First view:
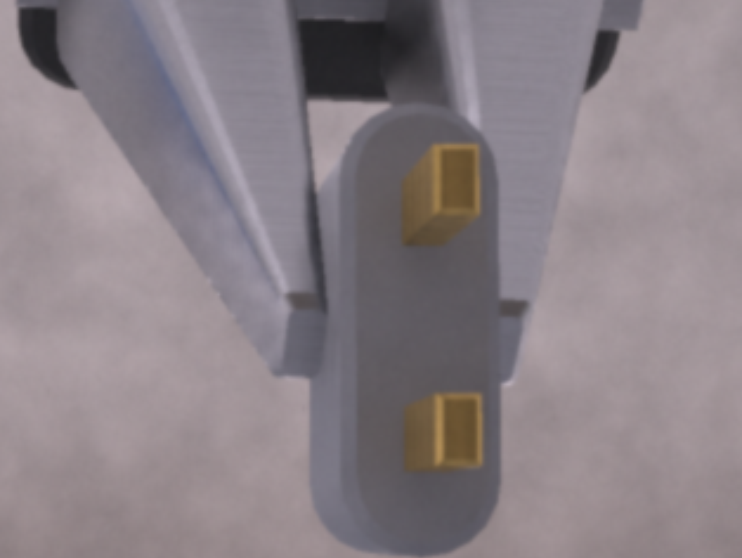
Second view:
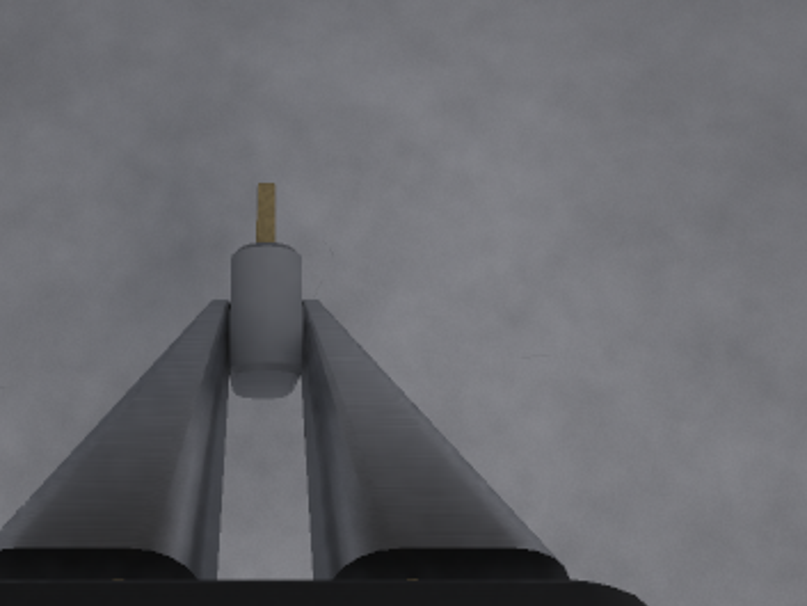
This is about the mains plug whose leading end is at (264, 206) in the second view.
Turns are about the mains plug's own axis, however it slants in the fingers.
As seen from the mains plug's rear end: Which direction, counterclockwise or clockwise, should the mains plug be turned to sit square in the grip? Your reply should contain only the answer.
counterclockwise
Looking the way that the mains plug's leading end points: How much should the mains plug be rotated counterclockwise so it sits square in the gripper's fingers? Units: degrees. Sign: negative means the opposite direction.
2
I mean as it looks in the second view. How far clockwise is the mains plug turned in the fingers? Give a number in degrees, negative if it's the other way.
2
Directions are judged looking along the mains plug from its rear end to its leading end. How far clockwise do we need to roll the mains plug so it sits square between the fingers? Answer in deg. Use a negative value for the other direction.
-2
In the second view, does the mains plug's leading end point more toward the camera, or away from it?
away
